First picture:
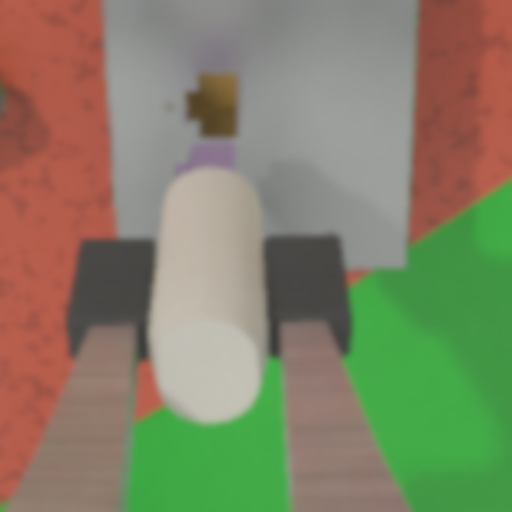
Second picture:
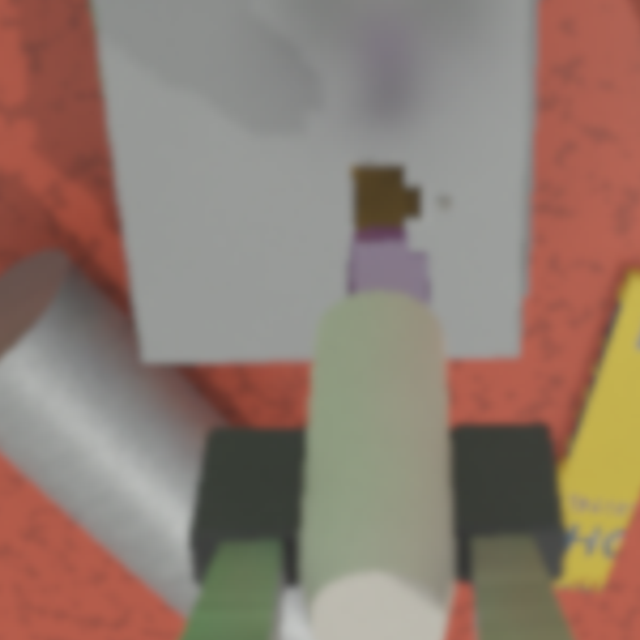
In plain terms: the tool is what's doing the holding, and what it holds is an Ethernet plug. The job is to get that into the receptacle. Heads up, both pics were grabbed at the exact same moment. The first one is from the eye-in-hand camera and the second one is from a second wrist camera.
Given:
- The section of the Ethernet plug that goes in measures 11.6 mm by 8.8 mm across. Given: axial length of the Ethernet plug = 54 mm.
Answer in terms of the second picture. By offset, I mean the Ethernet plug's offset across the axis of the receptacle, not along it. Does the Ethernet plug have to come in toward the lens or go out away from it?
out
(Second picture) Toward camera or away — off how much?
4.0 mm toward the camera.
